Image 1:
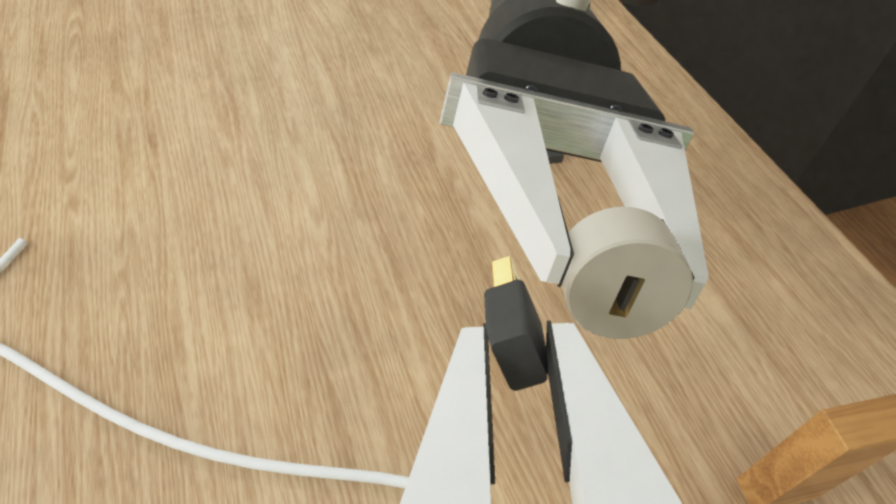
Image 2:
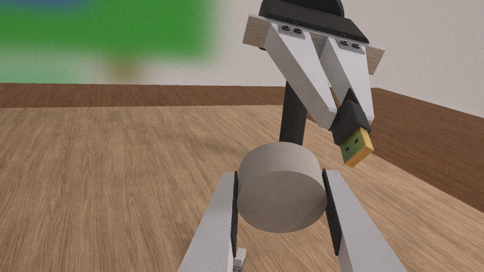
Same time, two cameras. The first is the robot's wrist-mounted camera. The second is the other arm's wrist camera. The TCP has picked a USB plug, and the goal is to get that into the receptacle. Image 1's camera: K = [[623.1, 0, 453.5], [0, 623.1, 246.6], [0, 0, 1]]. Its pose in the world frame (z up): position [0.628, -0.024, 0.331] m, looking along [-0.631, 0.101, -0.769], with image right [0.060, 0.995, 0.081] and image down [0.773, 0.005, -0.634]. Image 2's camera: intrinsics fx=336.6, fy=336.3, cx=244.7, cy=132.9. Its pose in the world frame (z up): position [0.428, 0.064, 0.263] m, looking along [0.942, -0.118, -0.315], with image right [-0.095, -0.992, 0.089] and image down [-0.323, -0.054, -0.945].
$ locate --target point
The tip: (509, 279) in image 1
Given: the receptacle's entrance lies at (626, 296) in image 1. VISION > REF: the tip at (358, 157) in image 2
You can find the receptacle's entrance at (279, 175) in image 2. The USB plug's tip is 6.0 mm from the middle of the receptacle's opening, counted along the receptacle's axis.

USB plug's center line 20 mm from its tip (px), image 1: (516, 331)
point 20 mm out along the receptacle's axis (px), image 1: (647, 352)
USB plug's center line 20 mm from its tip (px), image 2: (349, 125)
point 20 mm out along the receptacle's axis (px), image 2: (276, 143)
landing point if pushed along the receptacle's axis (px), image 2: (363, 167)
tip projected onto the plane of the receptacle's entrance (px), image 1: (508, 264)

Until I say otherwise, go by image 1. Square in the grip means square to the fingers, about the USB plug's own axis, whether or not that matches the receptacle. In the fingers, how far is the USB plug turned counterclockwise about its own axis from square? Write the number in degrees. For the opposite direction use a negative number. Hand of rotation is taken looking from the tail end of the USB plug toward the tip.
19

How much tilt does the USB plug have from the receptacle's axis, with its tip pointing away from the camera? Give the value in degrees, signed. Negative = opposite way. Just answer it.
4

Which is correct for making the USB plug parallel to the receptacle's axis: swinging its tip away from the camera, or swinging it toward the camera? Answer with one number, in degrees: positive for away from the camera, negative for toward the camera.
-4

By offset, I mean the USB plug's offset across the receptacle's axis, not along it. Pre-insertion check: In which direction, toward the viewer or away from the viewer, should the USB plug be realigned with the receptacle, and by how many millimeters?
Away from the viewer, 18 mm

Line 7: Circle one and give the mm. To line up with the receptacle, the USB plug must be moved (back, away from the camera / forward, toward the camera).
Back, away from the camera, 18 mm

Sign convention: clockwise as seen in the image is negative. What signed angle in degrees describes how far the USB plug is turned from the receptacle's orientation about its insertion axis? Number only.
35

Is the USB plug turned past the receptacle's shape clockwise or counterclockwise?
counterclockwise

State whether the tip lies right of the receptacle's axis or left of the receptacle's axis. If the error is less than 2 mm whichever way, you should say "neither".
left

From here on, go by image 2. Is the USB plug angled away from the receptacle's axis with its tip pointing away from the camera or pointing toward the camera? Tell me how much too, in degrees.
away, 4°
